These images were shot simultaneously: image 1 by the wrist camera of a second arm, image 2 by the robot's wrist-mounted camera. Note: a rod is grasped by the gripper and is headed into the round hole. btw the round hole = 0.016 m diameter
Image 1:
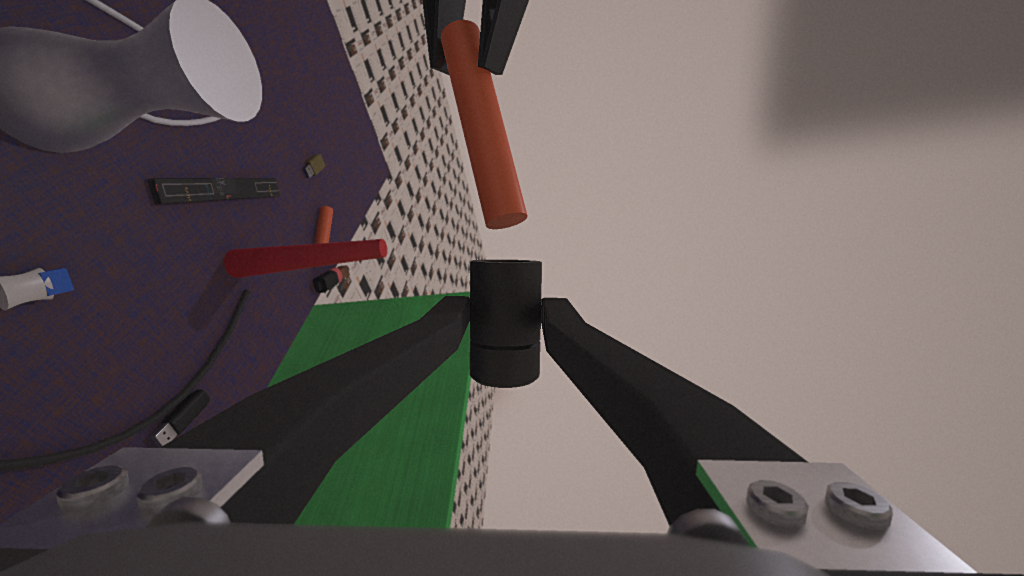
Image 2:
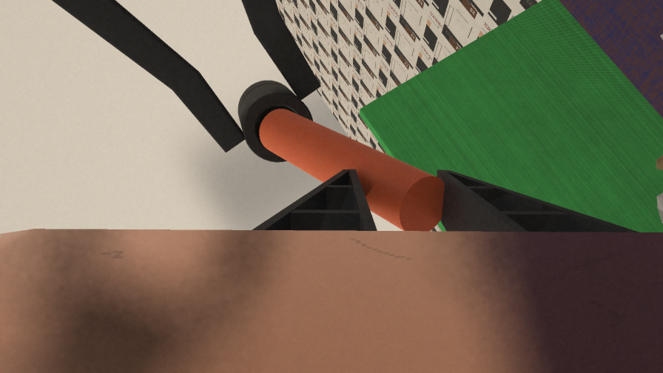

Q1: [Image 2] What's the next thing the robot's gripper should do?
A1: Swing the rod's rear end 20.8° to the left and 4.5° toward the top of the picture, pivoting on its leading end. Shift the rod 1.4 mm to the right and 1.9 mm toward the bottom of the picture. Then guide it straight in.
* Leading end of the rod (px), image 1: (506, 221)
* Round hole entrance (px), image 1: (506, 261)
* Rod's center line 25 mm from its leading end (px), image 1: (490, 155)
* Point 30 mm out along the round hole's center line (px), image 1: (507, 174)
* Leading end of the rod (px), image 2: (279, 130)
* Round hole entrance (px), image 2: (278, 128)
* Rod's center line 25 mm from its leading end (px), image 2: (317, 150)
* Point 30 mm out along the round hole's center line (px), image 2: (289, 146)
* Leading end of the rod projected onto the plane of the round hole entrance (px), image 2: (274, 123)
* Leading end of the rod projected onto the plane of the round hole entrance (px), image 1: (506, 261)
